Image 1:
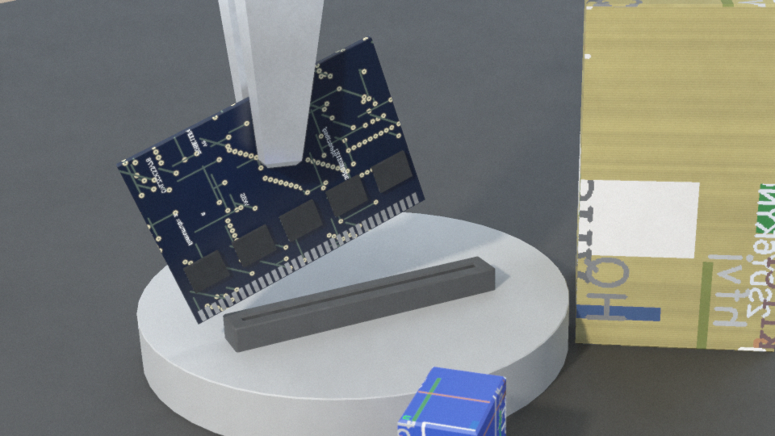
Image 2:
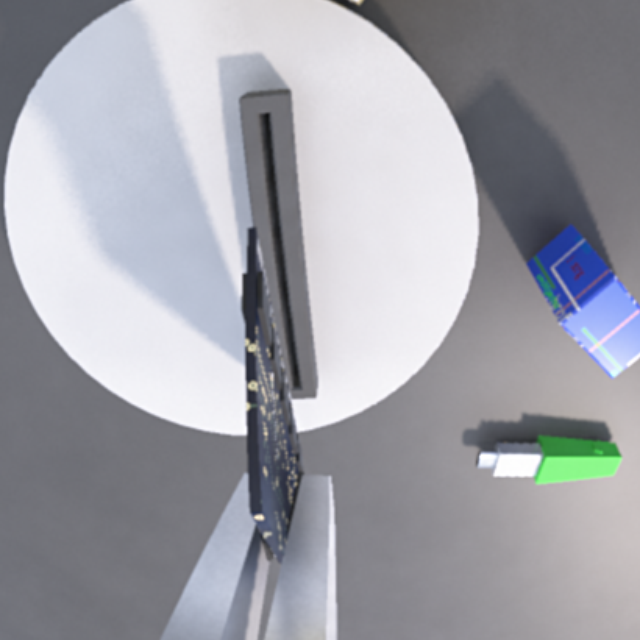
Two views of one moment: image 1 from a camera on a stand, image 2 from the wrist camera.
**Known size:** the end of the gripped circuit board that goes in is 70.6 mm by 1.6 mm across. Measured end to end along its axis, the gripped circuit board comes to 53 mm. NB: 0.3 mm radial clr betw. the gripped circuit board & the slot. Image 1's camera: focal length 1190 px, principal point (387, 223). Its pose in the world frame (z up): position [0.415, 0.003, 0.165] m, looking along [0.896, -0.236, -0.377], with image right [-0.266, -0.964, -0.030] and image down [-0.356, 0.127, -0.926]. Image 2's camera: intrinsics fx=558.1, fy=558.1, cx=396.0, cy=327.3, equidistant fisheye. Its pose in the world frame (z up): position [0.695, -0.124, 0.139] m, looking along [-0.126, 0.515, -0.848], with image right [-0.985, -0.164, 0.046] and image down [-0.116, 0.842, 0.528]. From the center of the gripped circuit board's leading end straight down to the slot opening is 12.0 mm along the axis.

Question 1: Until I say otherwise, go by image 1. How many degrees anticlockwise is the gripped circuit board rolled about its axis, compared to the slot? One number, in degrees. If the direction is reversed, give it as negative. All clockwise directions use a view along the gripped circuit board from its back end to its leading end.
-1

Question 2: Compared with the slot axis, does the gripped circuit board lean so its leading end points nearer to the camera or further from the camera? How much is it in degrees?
14 deg further

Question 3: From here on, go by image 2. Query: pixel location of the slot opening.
(279, 266)

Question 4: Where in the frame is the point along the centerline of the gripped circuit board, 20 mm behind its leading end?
(280, 423)

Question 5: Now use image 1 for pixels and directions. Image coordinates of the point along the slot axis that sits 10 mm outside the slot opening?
(362, 257)

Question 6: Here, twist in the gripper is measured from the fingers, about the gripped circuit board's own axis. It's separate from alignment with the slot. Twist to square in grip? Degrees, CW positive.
-2°

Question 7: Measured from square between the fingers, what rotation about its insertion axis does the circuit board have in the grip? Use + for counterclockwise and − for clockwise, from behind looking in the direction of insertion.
-2°

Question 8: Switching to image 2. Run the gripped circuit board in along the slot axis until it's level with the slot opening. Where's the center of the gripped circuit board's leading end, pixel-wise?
(282, 318)

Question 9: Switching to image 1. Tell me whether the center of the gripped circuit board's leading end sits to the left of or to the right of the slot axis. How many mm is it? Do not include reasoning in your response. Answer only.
13.4 mm left

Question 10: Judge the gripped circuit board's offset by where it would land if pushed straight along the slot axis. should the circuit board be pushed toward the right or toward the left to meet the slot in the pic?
toward the right

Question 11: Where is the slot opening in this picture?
(363, 290)

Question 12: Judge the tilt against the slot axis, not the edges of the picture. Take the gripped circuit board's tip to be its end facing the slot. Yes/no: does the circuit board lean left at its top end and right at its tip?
yes

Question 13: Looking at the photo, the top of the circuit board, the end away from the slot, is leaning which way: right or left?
left

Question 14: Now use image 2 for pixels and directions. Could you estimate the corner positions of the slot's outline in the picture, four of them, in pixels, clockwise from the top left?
(258, 117), (269, 116), (300, 386), (291, 386)

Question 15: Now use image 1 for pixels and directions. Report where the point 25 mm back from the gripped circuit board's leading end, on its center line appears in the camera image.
(283, 187)

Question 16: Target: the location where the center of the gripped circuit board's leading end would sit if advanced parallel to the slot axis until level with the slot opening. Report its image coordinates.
(315, 299)

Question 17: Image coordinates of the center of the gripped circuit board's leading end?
(313, 259)

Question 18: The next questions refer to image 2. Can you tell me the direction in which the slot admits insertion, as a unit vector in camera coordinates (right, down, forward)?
[-0.05, -0.53, 0.85]

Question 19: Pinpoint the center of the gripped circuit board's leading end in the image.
(276, 345)

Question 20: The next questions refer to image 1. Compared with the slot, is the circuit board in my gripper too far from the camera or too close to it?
It's too close to the camera.

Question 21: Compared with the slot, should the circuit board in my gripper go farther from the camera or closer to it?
It should go farther from the camera.

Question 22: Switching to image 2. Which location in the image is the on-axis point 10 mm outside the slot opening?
(273, 286)

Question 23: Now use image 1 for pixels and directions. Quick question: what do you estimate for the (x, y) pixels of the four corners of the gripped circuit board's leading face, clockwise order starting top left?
(201, 319), (418, 200), (421, 202), (203, 322)

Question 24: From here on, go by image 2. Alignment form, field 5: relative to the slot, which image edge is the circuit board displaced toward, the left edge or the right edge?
Right edge

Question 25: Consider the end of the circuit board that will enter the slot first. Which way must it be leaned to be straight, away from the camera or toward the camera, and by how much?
Away from the camera, 16°

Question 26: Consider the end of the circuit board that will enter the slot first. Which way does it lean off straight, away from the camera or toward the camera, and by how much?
Toward the camera, 16°
